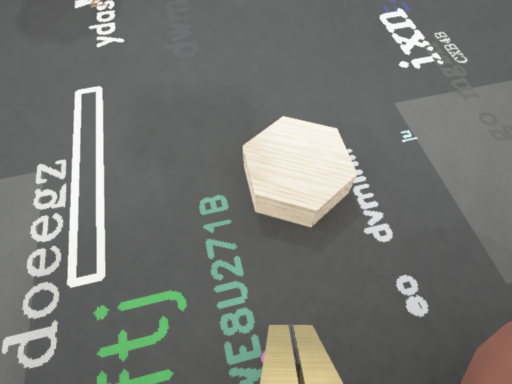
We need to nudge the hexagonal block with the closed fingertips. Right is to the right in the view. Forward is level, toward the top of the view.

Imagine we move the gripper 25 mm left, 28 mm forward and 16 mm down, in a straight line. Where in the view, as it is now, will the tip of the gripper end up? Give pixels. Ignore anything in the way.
(221, 263)

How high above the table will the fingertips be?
-8 mm

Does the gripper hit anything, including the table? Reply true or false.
true
